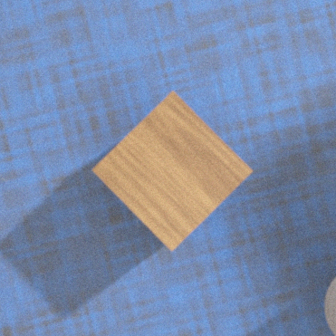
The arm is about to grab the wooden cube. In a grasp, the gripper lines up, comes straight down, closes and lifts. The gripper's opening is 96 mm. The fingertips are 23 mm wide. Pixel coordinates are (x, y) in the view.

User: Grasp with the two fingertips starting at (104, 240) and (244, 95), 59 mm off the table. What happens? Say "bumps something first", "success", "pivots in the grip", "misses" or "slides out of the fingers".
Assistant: misses
